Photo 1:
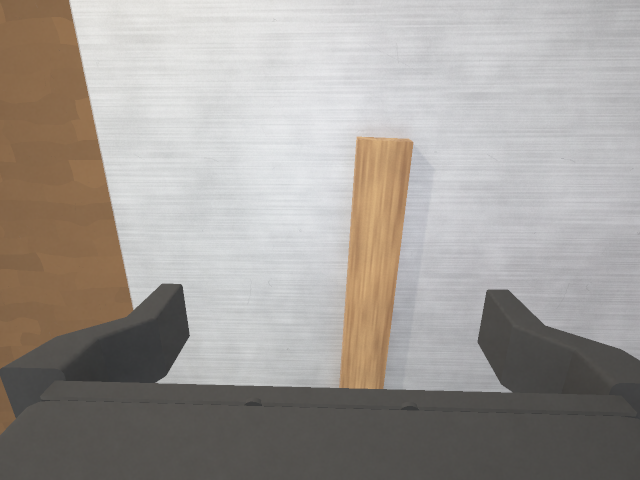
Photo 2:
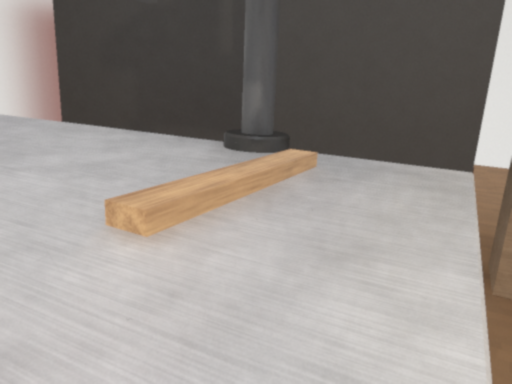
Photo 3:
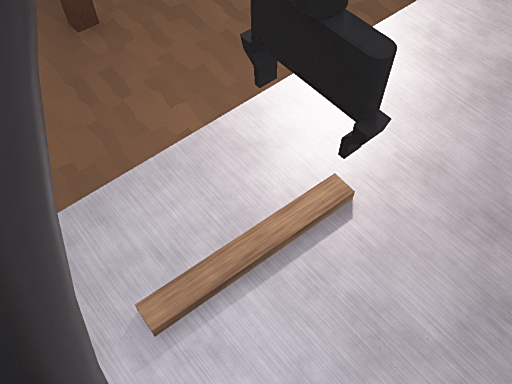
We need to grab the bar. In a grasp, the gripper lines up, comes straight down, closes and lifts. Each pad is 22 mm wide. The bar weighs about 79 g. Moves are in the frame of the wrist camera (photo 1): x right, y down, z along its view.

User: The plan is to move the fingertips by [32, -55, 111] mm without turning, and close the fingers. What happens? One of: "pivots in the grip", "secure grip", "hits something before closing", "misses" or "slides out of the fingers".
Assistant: secure grip

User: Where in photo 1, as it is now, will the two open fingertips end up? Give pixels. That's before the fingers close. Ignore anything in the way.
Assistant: [295, 194] and [460, 196]
